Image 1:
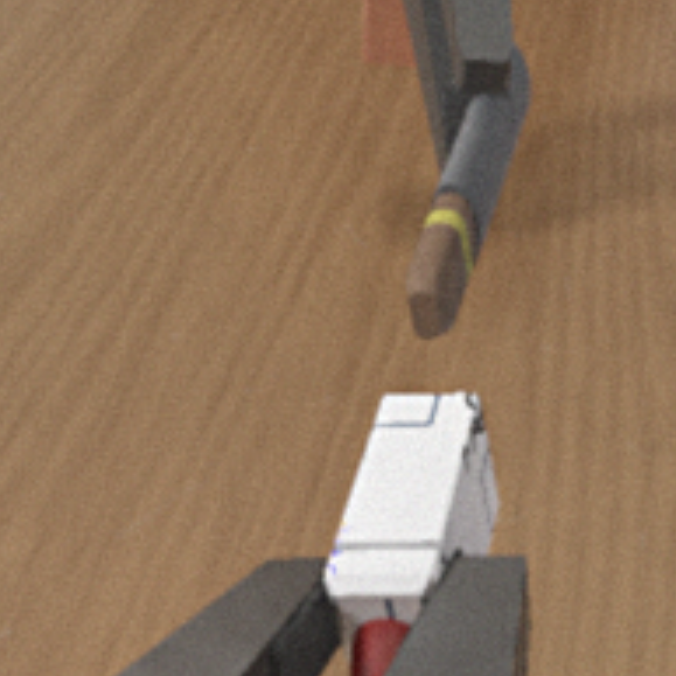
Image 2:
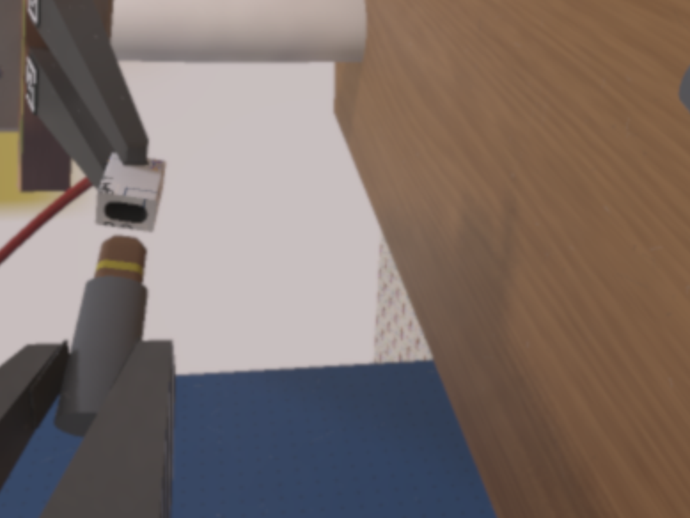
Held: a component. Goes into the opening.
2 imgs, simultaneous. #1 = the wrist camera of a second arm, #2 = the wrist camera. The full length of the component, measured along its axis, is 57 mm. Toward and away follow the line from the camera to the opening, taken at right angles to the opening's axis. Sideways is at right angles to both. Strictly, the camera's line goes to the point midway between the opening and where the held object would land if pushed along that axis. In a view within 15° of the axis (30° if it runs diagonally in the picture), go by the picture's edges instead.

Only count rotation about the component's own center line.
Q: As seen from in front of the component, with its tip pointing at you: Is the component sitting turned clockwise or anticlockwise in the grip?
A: anticlockwise
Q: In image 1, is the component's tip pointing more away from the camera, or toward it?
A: toward
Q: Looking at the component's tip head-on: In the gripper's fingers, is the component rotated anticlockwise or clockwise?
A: anticlockwise
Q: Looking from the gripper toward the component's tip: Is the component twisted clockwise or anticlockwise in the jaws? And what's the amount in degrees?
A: clockwise, 14°
